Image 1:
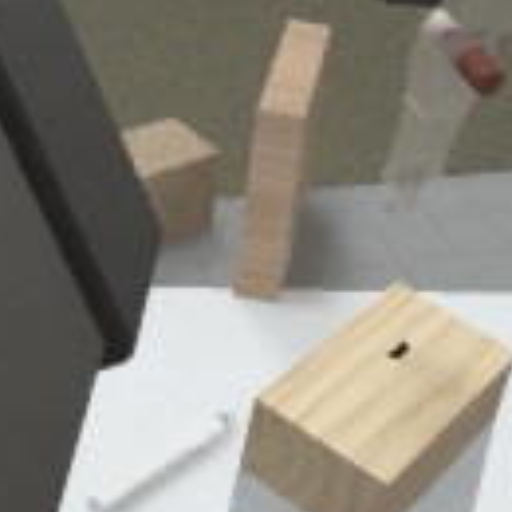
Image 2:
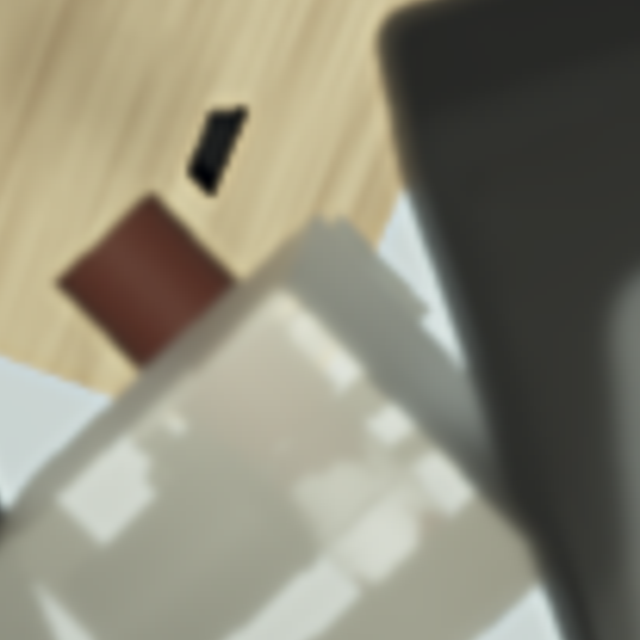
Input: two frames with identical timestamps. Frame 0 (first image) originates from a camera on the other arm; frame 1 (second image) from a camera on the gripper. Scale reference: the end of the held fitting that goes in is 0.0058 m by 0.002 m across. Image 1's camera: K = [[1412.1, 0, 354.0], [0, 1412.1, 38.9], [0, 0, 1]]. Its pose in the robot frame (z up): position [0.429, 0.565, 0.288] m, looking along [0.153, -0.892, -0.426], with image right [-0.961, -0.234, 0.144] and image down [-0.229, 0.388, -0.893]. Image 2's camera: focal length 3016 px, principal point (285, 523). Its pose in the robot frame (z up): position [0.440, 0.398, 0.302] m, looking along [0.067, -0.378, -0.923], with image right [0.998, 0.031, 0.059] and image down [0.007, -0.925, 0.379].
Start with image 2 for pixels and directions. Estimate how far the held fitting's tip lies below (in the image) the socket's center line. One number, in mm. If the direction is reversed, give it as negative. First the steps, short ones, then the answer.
Leading end at (328, 301), socket at (214, 147)
Gap along the axis ≈ 29.0 mm
Pushed straight in, it lands at (328, 166)
Its miss has a component of 18.6 px down in the image
Scale that way ≈ 16.05 px/mm
Offset = 18.6 / 16.05 = 1.2 mm
Answer: 1.2

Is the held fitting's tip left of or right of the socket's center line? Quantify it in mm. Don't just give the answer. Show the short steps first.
Leading end at (328, 301), socket at (214, 147)
Gap along the axis ≈ 29.0 mm
Pushed straight in, it lands at (328, 166)
Its miss has a component of 113.3 px right
Scale that way ≈ 16.56 px/mm
Offset = 113.3 / 16.56 = 6.8 mm
Answer: right, 6.8 mm

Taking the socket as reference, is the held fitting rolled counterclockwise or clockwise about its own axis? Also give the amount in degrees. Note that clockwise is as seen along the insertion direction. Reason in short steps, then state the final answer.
Across its leading end, its midline runs from (314, 287) to (341, 316)
Matched to the socket, that would run from (309, 294) to (346, 309)
So it's rolled about 25° clockwise
Answer: clockwise, 25 deg

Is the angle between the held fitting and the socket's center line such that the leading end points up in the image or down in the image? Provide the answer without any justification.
down
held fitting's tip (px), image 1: (400, 211)
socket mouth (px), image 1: (399, 351)
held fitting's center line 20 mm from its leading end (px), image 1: (427, 128)
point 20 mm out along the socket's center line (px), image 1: (424, 266)
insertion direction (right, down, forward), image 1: [-0.21, 0.86, 0.46]
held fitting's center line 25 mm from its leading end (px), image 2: (305, 376)
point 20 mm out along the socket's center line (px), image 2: (201, 233)
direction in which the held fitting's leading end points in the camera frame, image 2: [0.05, -0.20, 0.98]
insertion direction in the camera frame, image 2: [0.01, -0.35, 0.94]
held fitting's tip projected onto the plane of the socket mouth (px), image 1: (366, 336)

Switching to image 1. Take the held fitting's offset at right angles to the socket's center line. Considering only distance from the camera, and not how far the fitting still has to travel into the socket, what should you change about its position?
Move it closer to the camera
